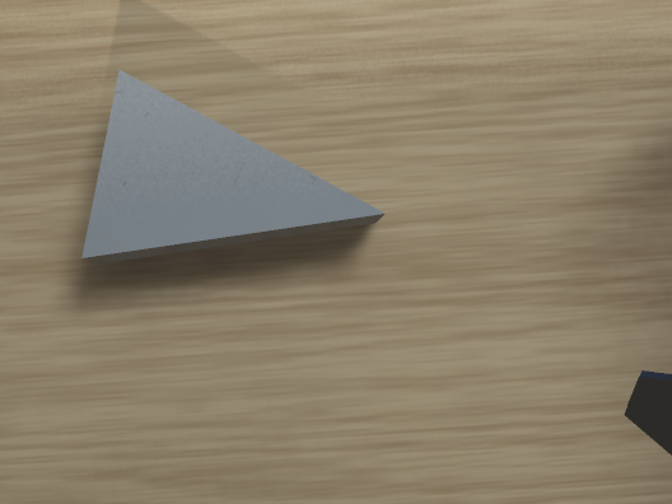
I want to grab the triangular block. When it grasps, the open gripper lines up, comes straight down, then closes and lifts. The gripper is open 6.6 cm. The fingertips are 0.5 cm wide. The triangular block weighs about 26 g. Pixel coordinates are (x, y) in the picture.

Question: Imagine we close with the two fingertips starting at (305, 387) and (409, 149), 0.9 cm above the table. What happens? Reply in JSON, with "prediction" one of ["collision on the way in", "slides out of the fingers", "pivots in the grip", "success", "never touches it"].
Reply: {"prediction": "success"}
